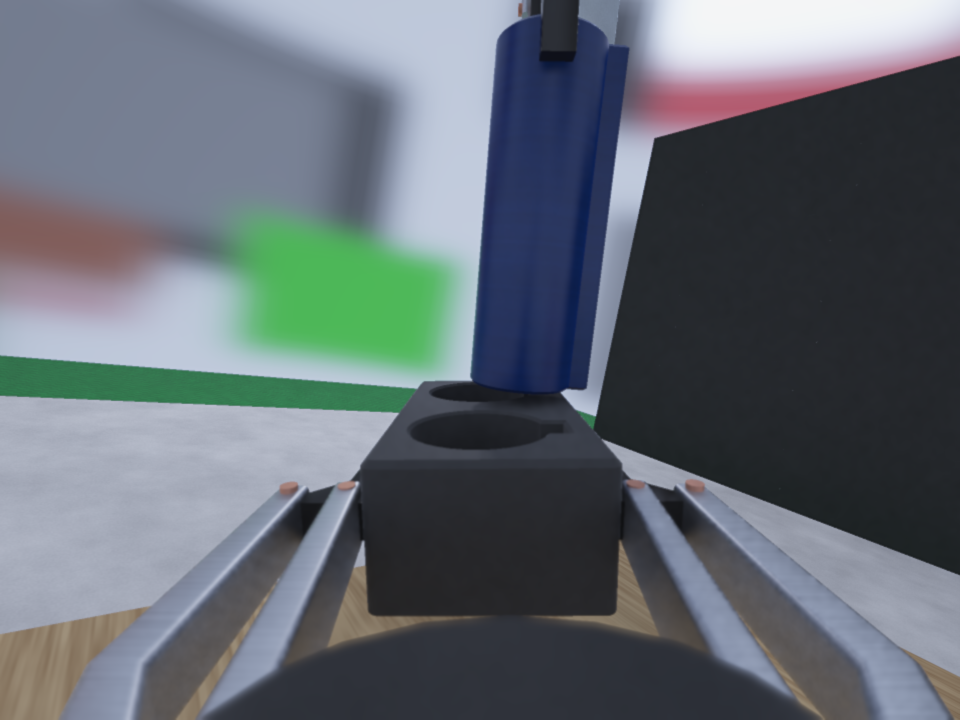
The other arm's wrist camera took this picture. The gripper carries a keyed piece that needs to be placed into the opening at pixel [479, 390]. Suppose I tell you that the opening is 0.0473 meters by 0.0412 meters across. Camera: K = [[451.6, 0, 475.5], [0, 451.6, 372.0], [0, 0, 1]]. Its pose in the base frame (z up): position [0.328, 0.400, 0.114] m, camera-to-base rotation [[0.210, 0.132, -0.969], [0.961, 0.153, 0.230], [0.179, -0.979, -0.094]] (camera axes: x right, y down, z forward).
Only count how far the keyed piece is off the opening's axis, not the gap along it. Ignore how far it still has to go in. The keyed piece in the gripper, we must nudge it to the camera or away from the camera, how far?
Away from the camera, 14.5 mm.
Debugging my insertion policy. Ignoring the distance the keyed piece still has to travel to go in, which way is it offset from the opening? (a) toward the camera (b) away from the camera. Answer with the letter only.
a
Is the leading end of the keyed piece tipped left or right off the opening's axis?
Left
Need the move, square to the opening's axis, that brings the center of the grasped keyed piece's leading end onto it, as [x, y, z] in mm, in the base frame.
[-18.1, -11.5, -2.0]
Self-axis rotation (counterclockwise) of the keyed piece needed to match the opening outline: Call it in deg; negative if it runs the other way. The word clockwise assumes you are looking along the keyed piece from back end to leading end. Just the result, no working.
0
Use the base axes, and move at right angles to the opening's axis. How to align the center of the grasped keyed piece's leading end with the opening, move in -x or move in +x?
-x
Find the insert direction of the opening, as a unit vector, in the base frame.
[-0.02, 0.20, -0.98]
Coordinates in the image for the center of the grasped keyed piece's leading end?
[518, 383]
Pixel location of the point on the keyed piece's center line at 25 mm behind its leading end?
[525, 319]
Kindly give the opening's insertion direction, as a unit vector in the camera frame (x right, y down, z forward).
[0.01, 0.99, 0.15]
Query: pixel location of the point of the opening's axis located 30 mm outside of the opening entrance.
[478, 319]
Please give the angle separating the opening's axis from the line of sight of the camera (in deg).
79
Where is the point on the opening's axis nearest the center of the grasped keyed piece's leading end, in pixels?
[479, 377]
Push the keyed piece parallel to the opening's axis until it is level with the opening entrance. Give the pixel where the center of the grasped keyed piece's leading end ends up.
[518, 398]
